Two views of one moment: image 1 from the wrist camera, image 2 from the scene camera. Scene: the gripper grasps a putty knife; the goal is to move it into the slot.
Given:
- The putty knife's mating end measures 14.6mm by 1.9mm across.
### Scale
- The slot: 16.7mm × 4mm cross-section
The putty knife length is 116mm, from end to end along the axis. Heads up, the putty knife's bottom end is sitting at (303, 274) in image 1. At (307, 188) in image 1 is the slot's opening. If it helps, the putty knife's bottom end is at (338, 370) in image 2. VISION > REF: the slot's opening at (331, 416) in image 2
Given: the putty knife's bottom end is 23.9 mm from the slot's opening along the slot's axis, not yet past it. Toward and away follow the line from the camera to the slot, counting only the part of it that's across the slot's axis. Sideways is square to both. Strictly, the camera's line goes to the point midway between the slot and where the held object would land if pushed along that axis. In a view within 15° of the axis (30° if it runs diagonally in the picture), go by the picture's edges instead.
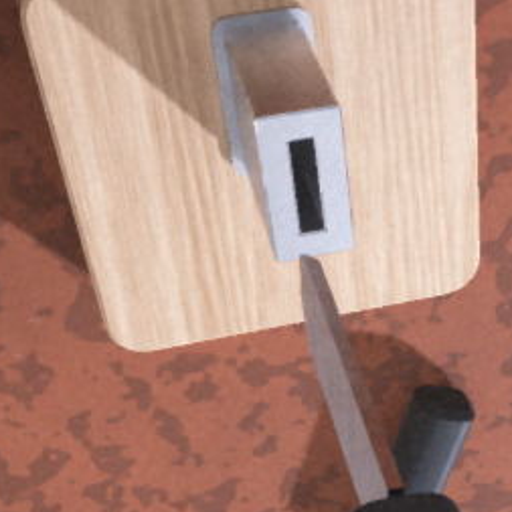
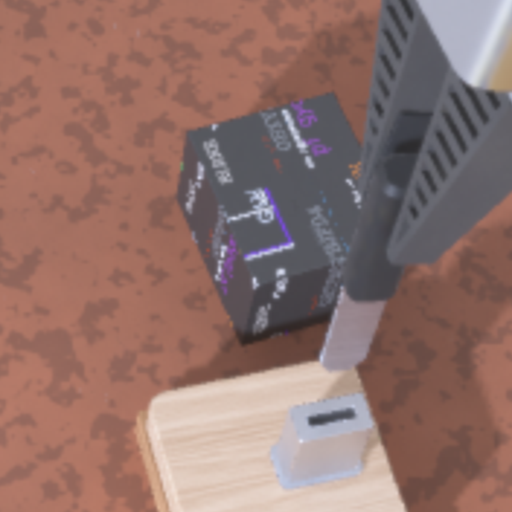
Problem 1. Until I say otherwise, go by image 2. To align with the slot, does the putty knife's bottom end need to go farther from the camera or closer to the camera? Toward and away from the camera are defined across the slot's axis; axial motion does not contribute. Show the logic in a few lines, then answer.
Image 2: tip at (338, 370), slot at (331, 416)
Image 1: tip at (303, 274), slot at (307, 188)
Let g be the gap along the axis, d the offset away from image 2's camera, and s the offset to the right in image 2
s ≈ -3.0 mm
In image 2 it looks 15.2 mm out along the axis: 0.48 g + 0.88 d = 15.2
In image 1 it looks 11.3 mm out along the axis: 0.51 g - 0.62 d - 0.59 s = 11.3
Solving: g = 23.9 mm, d = 4.3 mm
Final answer: Closer
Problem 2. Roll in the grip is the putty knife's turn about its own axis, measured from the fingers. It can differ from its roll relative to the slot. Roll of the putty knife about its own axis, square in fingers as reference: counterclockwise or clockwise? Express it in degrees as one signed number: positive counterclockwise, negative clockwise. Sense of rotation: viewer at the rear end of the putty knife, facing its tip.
-2
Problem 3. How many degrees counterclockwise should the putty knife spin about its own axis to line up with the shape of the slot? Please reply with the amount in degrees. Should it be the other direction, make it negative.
5
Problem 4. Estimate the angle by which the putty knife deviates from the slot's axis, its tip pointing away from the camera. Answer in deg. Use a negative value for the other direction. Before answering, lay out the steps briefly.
If it were straight, the putty knife would be seen about 30° from end-on
It's seen about 30° from end-on
Its rear end leans 30 - 30 = 0°
Final answer: 0
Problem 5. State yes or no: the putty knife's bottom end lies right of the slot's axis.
No
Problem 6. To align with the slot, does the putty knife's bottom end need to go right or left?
Right
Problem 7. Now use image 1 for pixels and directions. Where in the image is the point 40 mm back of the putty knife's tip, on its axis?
(365, 450)
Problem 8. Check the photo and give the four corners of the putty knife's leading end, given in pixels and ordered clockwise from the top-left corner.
(299, 254), (305, 253), (307, 294), (300, 294)
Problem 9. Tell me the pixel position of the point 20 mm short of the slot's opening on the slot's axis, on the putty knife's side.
(333, 253)
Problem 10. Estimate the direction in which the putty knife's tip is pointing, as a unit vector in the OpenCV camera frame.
[-0.27, -0.64, 0.71]
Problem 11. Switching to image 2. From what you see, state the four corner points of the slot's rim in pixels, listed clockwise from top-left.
(306, 416), (353, 406), (357, 416), (309, 426)
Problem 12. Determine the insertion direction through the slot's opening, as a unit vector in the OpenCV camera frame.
[-0.01, 0.44, 0.90]
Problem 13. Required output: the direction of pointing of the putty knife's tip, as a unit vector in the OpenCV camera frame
[-0.01, 0.44, 0.90]
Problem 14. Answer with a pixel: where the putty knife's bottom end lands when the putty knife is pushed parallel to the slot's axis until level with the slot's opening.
(326, 403)
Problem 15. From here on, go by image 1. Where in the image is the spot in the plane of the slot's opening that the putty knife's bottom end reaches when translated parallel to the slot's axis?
(275, 194)
